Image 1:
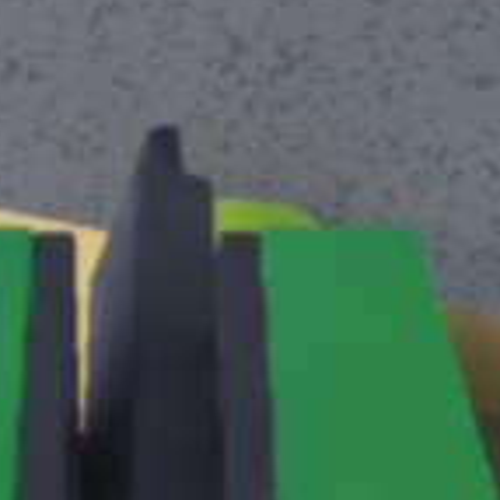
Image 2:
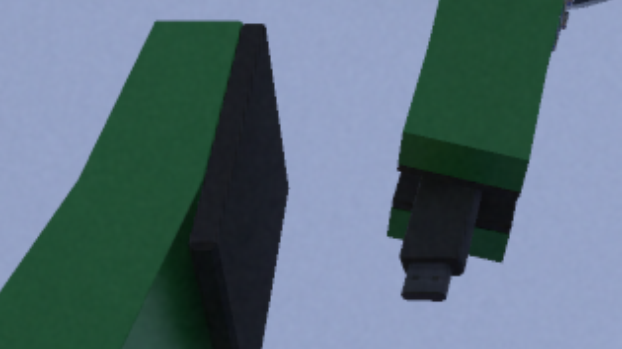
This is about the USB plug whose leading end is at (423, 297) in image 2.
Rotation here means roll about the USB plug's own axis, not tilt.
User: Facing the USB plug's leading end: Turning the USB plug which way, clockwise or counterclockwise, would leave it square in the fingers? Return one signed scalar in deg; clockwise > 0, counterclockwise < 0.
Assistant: 19
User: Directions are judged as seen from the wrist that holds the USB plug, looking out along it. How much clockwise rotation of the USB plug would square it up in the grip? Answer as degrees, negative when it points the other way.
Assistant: -19
